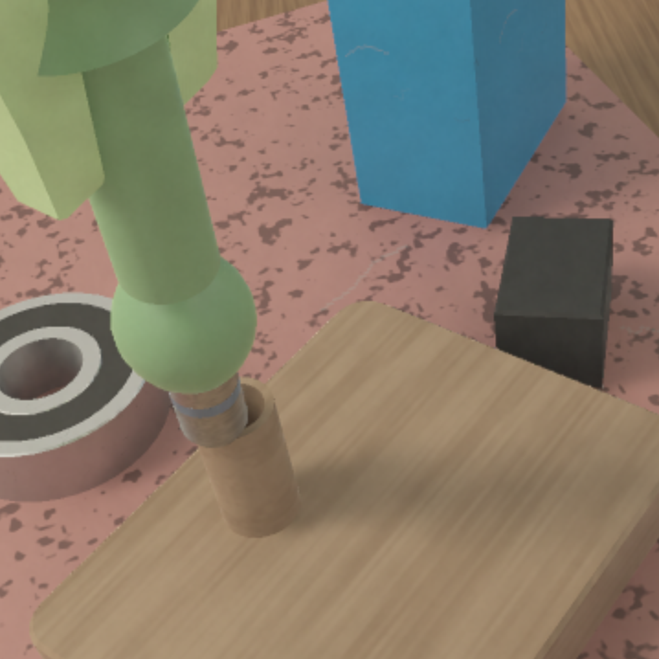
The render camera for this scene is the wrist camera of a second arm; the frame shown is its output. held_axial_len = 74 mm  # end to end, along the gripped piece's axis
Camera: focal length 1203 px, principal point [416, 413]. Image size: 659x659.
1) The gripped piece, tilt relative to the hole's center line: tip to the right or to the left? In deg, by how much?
left, 1°

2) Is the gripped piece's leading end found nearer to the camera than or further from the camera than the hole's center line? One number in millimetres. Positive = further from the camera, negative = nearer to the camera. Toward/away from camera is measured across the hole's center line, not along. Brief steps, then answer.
Tip at [216, 425], hole at [231, 407]
Gap along the axis ≈ 1.5 mm
Pushed straight in, it lands at [218, 433]
Its miss has a component of 21.1 px nearer to the camera
Scale that way ≈ 5.54 px/mm
Offset = 21.1 / 5.54 = 3.8 mm
Answer: -3.8

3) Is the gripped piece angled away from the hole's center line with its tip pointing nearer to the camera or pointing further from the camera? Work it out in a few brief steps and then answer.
If it were straight, the gripped piece would be seen about 45° from end-on
It's seen about 36° from end-on
Its back end leans 45 - 36 = 9° nearer to the camera, so its tip points further from the camera
Answer: further
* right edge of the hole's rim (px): [263, 397]
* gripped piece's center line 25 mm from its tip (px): [177, 294]
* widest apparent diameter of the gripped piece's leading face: 56 px
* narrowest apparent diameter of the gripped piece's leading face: 44 px
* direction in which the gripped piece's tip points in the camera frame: [0.03, 0.57, 0.82]
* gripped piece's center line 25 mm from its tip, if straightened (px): [166, 272]
